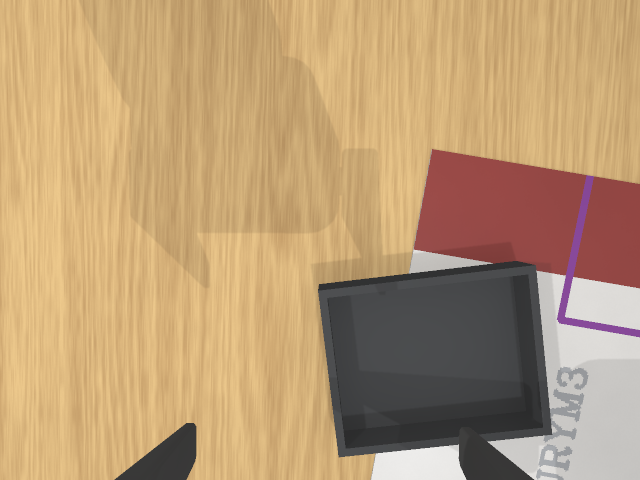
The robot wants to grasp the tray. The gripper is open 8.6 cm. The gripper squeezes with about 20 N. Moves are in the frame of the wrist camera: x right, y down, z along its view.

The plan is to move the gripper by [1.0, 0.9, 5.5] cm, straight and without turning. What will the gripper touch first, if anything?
Nothing
